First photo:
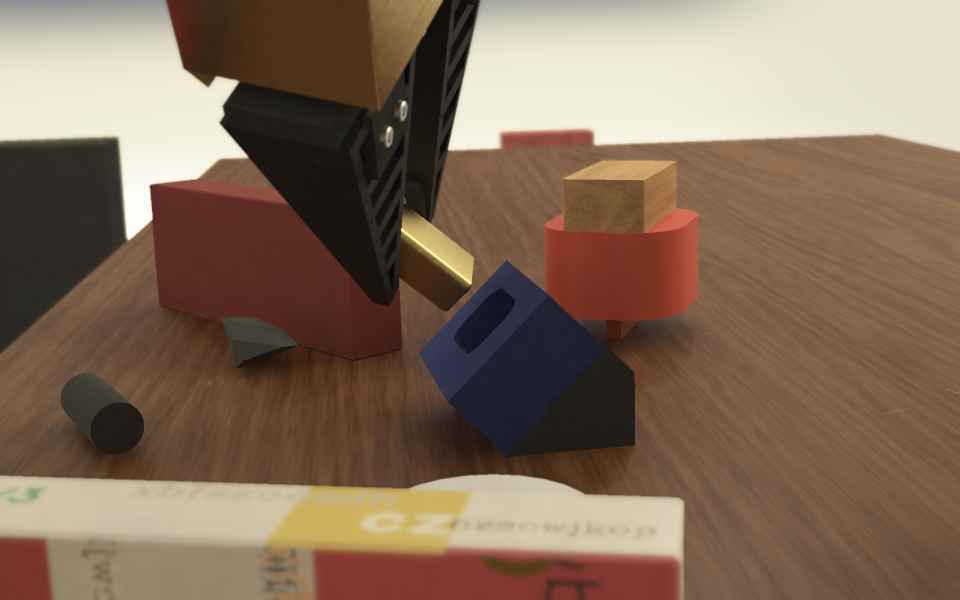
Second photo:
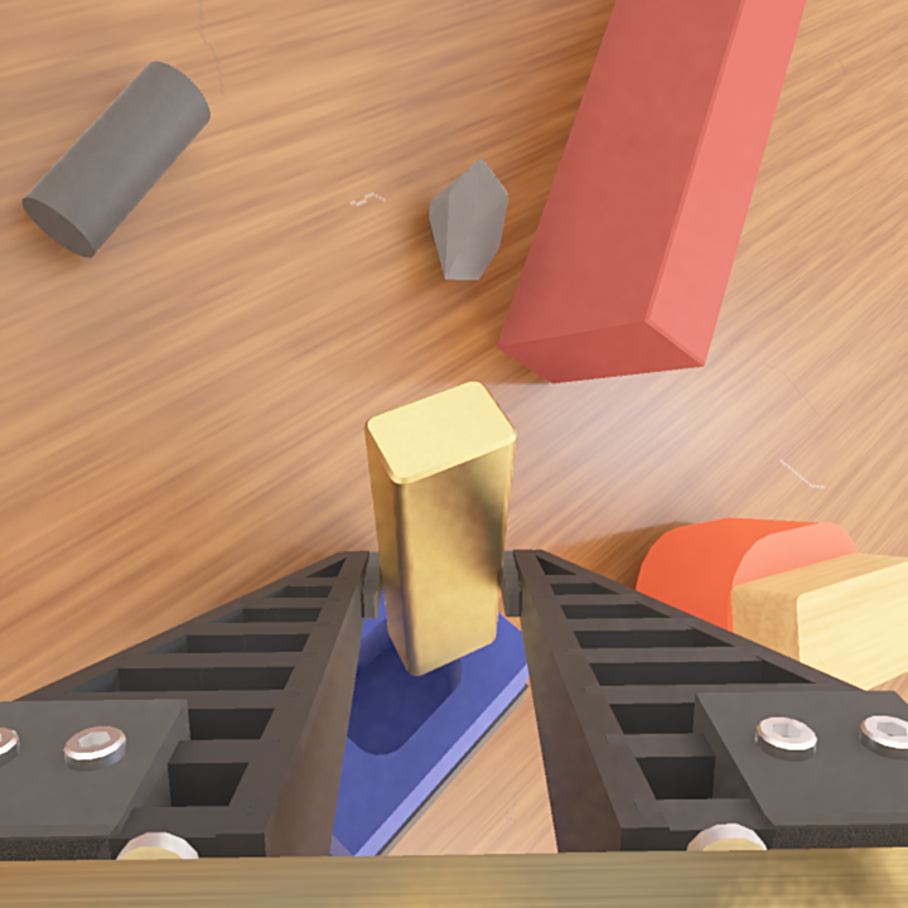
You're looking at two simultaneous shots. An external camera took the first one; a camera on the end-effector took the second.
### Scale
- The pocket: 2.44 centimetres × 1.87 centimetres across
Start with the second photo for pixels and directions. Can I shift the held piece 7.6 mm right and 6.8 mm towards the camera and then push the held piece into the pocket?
No. That move goes the wrong way. Swing the held piece's back end 5° right, pivoting on its leading end. Turn it 22° counterclockwise, as seen from its back end. Shift the held piece 7.6 mm left and 6.8 mm towards the camera. Then push it straight in.

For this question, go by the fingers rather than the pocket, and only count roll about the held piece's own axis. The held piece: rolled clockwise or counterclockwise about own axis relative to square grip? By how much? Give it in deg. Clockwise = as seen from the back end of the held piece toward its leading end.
counterclockwise, 25°
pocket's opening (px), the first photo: (483, 320)
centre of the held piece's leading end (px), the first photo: (460, 285)
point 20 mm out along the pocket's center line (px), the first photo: (427, 268)
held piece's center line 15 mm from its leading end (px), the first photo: (416, 251)
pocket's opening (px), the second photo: (391, 681)
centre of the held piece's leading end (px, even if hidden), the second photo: (441, 633)
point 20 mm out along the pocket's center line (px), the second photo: (395, 635)
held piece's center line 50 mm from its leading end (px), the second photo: (440, 461)
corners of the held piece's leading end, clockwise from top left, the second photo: (388, 627), (468, 592), (495, 638), (412, 676)
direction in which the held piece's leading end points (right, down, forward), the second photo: [-0.01, 0.61, 0.79]
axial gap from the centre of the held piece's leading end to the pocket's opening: 8.3 mm
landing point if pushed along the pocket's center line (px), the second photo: (438, 651)
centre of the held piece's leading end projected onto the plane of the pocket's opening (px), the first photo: (482, 305)

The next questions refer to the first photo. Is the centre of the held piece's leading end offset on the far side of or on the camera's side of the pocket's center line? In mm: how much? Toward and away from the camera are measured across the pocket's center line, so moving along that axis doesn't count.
far side, 9.9 mm

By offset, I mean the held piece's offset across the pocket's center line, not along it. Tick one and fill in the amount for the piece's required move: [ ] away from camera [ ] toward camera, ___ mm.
Toward camera, 9.9 mm
